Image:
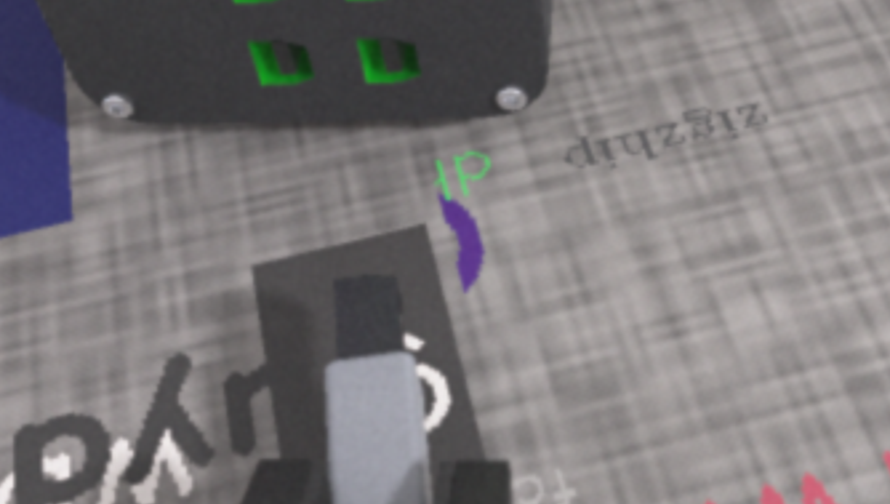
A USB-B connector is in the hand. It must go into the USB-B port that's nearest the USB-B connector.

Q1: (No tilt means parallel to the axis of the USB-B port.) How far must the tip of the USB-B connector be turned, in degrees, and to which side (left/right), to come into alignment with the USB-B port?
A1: 9.8 degrees, right
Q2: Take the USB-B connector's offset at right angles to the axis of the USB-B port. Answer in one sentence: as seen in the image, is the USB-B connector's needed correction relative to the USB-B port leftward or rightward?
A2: Its needed correction is leftward.
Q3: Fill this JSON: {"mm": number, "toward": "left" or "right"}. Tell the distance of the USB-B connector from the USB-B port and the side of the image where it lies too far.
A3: {"mm": 1.8, "toward": "right"}
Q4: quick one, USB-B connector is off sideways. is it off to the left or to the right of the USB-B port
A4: to the right
